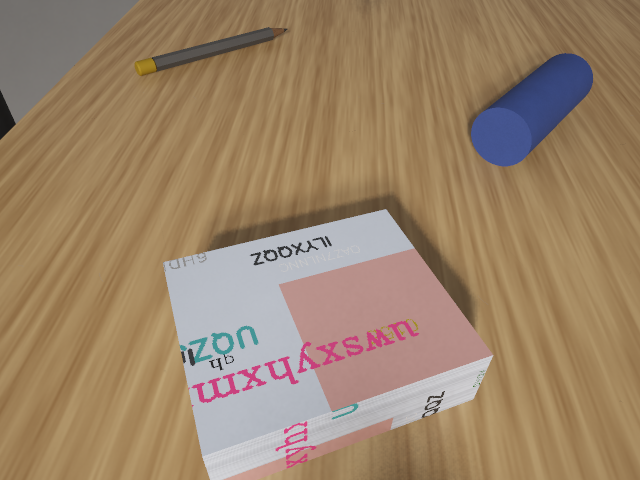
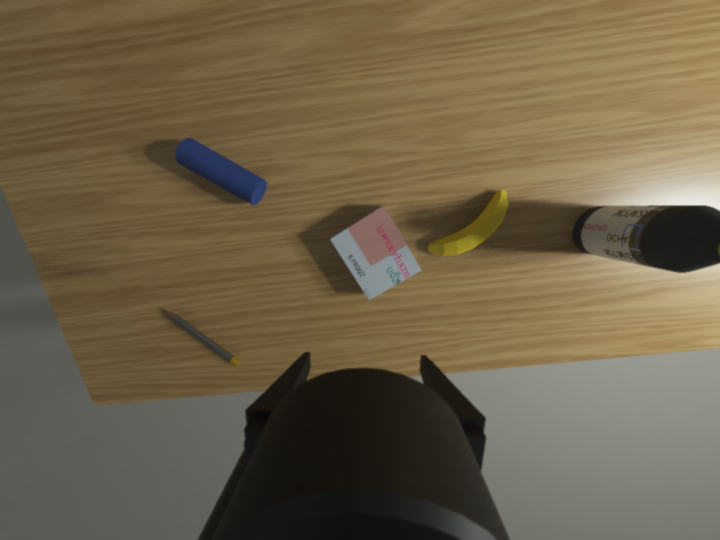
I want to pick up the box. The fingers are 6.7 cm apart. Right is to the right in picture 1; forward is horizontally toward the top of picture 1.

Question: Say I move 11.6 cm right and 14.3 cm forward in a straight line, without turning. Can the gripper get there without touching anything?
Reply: Yes
